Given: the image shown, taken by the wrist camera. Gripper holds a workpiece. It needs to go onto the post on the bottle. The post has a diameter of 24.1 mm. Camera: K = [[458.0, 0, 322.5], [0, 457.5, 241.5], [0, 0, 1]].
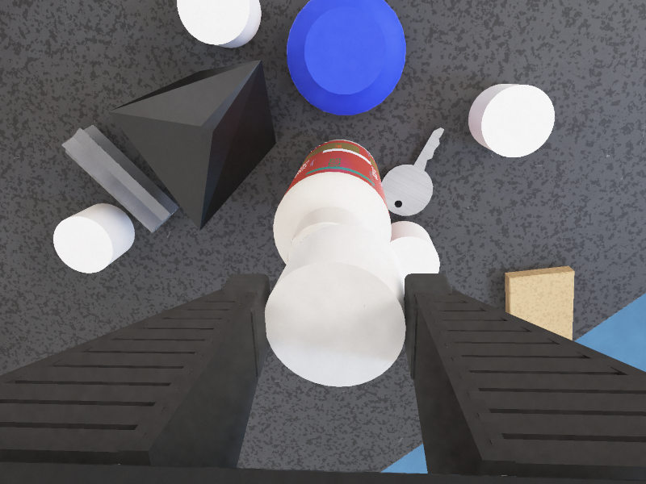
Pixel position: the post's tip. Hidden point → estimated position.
(327, 261)

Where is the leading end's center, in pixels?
(344, 278)

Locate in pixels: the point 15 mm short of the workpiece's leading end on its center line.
(338, 304)

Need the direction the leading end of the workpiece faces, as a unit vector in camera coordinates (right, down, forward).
[0.14, -0.34, 0.93]

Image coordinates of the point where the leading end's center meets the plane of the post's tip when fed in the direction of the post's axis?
(345, 262)

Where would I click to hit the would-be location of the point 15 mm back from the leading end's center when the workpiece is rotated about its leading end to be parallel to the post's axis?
(343, 305)

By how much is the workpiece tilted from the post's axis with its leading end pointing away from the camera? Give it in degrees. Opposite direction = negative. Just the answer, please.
-0.5

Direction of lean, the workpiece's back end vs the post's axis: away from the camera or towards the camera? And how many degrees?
0.5° away

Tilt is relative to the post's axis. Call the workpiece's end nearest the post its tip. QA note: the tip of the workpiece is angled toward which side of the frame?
Right

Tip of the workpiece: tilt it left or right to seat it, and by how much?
Left by 4.3°

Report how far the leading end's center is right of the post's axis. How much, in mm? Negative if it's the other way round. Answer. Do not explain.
5.2

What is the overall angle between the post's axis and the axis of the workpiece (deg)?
4.3
